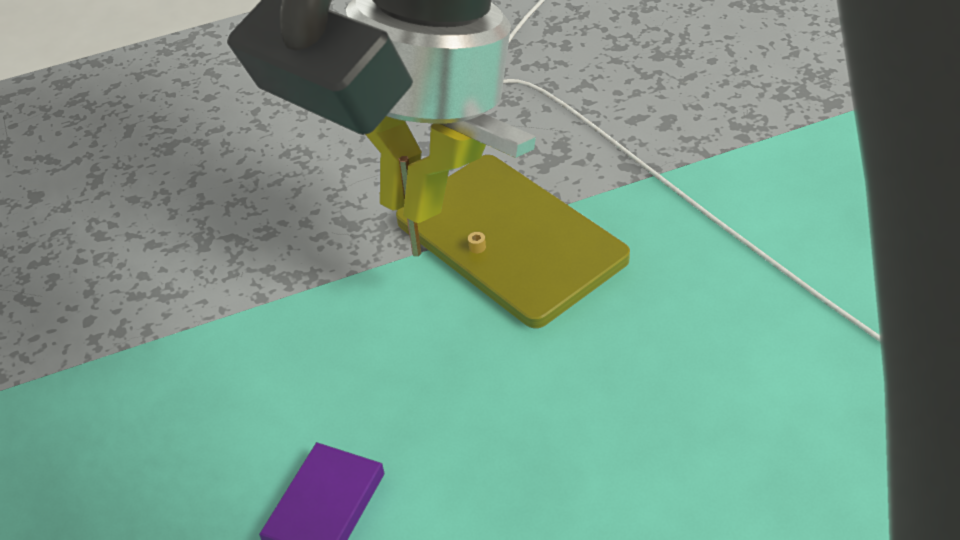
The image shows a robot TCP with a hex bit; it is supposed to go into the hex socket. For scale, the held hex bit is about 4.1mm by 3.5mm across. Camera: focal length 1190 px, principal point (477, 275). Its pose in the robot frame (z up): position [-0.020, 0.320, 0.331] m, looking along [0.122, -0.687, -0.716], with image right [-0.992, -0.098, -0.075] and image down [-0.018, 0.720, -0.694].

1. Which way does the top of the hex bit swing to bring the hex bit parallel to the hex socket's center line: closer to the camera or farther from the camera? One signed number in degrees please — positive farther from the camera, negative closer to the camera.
-0.1

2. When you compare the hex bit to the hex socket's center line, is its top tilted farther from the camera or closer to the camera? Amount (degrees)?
farther, 0.1°

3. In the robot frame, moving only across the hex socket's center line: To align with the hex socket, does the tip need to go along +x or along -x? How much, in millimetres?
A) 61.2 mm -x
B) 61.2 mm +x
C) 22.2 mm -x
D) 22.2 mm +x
C

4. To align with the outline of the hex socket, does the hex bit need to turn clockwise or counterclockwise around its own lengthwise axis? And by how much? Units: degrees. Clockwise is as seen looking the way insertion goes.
Hard to tell from this view: probably between 37.0° clockwise and 0.0°. A closer look or another angle would help.

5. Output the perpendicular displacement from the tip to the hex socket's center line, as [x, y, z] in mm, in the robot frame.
[-22.2, -21.2, 0.0]

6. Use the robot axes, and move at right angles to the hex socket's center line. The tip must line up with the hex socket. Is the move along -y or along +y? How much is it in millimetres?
-y, 21.2 mm

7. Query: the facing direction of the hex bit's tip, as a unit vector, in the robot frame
[0.01, 0.00, -1.00]

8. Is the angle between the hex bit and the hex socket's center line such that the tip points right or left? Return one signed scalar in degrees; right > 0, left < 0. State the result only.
-0.8

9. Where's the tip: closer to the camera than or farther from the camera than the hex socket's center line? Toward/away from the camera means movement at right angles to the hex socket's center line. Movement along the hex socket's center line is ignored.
closer
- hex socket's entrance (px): (476, 237)
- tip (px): (416, 254)
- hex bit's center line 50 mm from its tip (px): (404, 162)
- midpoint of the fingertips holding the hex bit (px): (410, 207)
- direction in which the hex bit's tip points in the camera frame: [0.06, 0.70, 0.71]
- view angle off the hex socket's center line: 46.1°
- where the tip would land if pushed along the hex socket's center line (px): (419, 271)
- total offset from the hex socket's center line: 30.7 mm
